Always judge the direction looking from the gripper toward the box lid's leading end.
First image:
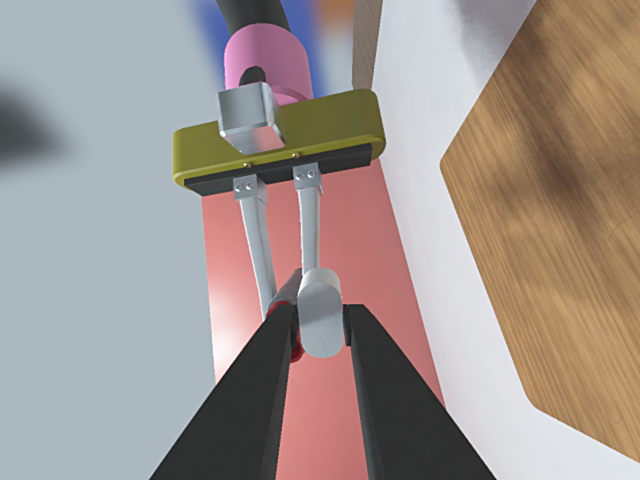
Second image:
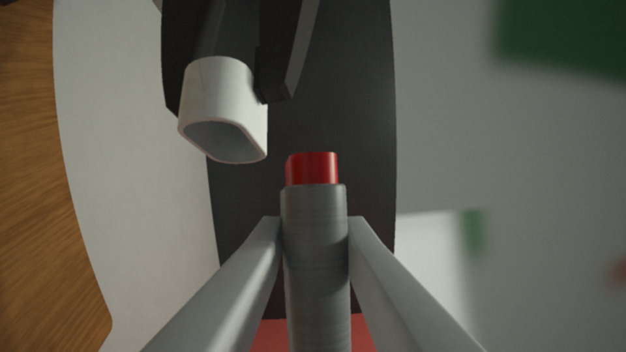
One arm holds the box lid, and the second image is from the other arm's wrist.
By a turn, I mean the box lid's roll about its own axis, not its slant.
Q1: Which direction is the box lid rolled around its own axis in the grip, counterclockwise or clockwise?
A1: counterclockwise

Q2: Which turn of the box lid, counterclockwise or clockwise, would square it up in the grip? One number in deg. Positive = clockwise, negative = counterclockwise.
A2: +3

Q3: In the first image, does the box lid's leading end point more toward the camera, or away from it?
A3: away
